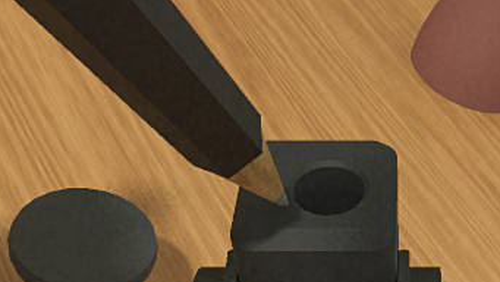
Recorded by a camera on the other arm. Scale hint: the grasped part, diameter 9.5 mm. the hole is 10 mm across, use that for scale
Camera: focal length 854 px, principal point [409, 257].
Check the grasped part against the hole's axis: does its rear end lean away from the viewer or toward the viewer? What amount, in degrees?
24 deg toward
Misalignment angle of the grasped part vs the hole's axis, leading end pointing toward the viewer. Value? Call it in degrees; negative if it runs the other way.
-24
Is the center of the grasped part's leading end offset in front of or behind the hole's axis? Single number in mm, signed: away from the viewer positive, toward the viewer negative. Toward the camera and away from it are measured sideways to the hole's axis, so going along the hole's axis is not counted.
-2.7
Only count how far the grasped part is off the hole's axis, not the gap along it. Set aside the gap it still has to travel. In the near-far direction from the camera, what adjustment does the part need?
Move it farther from the camera.
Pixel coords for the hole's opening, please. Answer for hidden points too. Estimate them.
[328, 186]
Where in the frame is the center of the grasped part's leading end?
[285, 203]
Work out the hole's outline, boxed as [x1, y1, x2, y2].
[292, 163, 364, 212]
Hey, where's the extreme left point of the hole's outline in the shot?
[292, 190]
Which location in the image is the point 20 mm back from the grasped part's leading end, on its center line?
[228, 142]
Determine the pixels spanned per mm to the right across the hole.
7.3
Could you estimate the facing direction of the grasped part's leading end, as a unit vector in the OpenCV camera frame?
[0.18, 0.29, 0.94]
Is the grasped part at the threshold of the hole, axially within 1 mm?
yes
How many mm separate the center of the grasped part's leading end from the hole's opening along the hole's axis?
0.4 mm
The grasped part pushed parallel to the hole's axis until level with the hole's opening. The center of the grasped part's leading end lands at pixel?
[285, 205]
